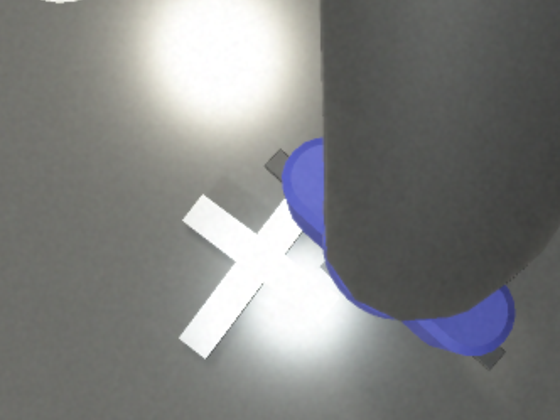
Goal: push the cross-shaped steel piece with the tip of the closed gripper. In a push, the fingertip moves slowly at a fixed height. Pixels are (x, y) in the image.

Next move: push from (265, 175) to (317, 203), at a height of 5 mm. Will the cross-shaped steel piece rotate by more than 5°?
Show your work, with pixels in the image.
In the image, it goes mostly right.
The center of mass is at (260, 259).
The push's line passes above the center of mass.
Pushing right, above the center of mass, turns it clockwise.
Answer: Yes.
